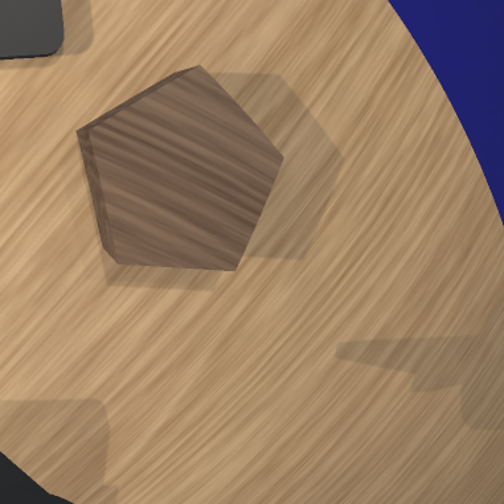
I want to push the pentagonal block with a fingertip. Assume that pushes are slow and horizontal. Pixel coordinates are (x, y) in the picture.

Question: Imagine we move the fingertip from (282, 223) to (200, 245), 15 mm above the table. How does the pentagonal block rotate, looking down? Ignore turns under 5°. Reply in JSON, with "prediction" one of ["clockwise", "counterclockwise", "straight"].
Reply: {"prediction": "clockwise"}
